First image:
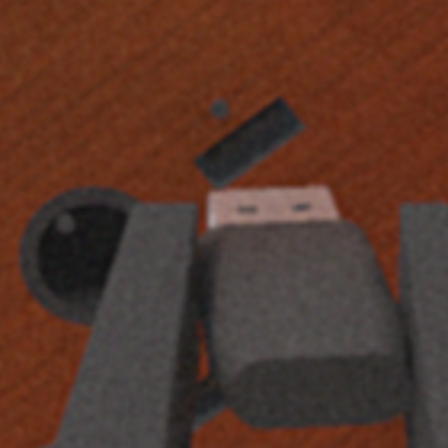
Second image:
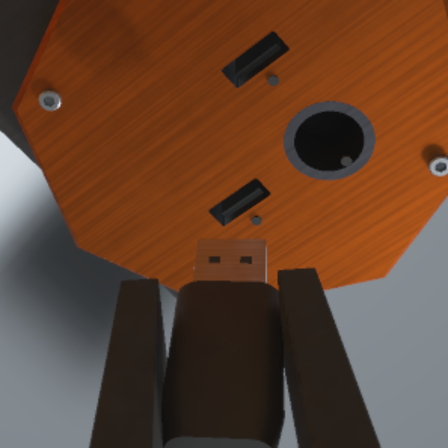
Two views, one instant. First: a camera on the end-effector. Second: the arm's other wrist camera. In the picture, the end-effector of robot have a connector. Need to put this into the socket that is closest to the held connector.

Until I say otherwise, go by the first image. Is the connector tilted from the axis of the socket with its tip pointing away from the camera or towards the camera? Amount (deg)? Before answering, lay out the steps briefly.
If it were straight, the connector would be seen about 22° from end-on
It's seen about 21° from end-on
Its tail end leans 22 - 21 = 1° towards the camera, so its tip points away from the camera
=> Away, 1°

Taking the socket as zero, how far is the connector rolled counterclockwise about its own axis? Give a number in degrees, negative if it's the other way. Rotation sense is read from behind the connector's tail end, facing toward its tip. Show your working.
Across its tip, its midline runs from [209, 212] to [327, 207]
Matched to the socket, that would run from [221, 244] to [316, 174]
So it's rolled about 37° clockwise
=> -37

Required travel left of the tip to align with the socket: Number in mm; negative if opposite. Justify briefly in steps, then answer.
Tip at [268, 209], socket at [249, 144]
Gap along the axis ≈ 15.9 mm
Pushed straight in, it lands at [260, 155]
Its miss has a component of 9.3 px right
Scale that way ≈ 9.08 px/mm
Offset = 9.3 / 9.08 = 1.0 mm
=> 1.0

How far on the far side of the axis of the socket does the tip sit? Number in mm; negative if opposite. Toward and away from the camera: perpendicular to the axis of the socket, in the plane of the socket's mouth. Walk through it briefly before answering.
The first image: tip at [268, 209], socket at [249, 144]
The second image: tip at [232, 248], socket at [239, 202]
Let g be the gap along the axis, d the offset away from the first image's camera, and s the offset to the right in the first image
s ≈ 1.0 mm
In the first image it looks 6.8 mm out along the axis: 0.34 g + 0.94 d - 0.01 s = 6.8
In the second image it looks 7.9 mm out along the axis: 0.57 g - 0.81 d + 0.15 s = 7.9
Solving: g = 15.8 mm, d = 1.5 mm
=> 1.5
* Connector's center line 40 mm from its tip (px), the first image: [320, 388]
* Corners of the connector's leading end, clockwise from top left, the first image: [209, 190], [327, 186], [327, 228], [210, 233]
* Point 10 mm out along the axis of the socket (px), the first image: [253, 176]
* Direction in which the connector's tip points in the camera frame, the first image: [-0.07, -0.24, 0.97]
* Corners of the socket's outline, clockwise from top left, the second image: [207, 210], [256, 177], [272, 194], [223, 226]
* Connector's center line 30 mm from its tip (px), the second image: [223, 387]
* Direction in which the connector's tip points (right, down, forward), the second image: [0.12, -0.41, 0.90]
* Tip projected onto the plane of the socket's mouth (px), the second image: [232, 196]

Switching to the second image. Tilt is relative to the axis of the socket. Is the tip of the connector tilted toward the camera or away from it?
toward

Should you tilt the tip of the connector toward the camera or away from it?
away
